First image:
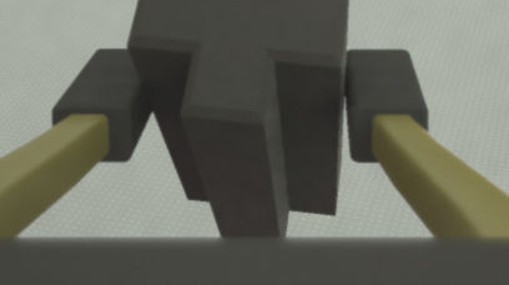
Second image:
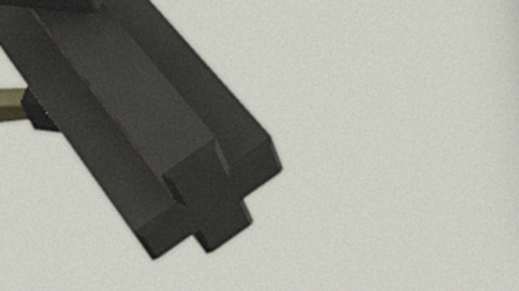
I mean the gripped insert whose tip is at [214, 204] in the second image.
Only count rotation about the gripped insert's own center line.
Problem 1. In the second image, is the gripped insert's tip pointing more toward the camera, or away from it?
Toward

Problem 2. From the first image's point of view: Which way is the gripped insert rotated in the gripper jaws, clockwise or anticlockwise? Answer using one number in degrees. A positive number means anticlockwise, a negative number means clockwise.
-6

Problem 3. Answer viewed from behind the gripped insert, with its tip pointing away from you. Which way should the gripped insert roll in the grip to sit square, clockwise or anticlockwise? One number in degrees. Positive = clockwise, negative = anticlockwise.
-6

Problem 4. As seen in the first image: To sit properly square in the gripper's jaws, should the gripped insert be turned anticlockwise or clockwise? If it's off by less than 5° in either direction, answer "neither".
Anticlockwise
